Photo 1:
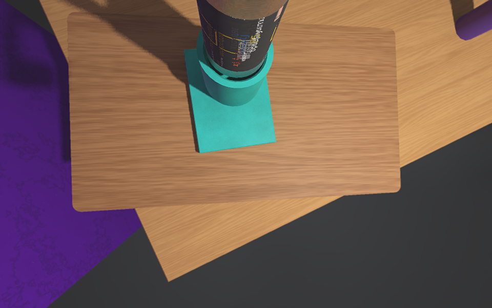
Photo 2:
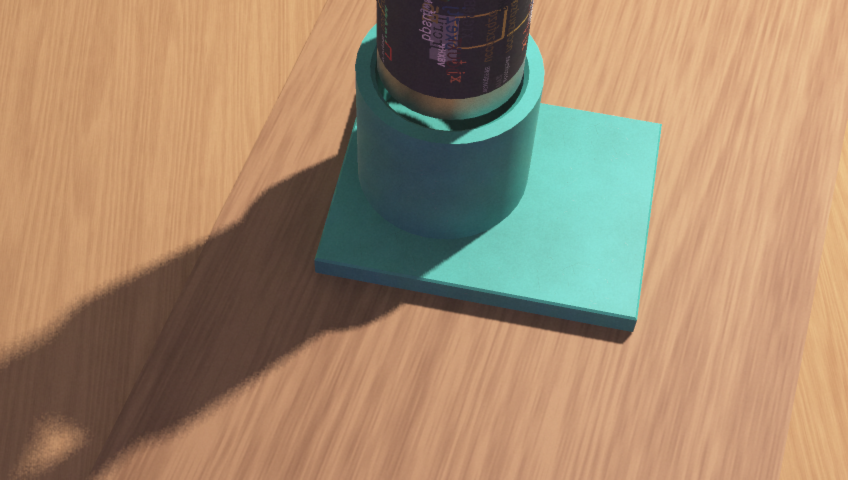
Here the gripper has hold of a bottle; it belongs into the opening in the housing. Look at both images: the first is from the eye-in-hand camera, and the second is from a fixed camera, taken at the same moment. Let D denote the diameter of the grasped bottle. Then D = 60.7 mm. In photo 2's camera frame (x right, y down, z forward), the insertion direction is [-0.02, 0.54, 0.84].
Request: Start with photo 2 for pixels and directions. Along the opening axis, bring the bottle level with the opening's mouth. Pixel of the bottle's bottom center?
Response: x=449, y=68
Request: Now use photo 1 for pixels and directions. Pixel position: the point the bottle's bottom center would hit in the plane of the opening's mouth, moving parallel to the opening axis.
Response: x=235, y=49
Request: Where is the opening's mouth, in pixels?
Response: x=235, y=49
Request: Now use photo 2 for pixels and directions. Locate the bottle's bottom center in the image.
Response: x=450, y=64
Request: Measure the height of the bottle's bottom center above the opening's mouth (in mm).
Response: 2.2 mm
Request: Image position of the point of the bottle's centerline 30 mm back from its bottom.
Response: x=453, y=14
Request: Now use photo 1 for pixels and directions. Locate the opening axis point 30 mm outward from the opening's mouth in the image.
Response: x=238, y=29
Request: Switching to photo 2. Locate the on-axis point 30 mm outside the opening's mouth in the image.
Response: x=453, y=18
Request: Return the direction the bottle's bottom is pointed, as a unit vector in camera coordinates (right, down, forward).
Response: [-0.02, 0.54, 0.84]
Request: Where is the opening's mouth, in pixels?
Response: x=449, y=68
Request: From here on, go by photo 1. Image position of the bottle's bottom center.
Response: x=236, y=48
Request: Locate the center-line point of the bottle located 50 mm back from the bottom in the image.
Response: x=240, y=9
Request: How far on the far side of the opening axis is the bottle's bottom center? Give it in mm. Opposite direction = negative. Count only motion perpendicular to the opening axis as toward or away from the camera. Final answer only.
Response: 0.0
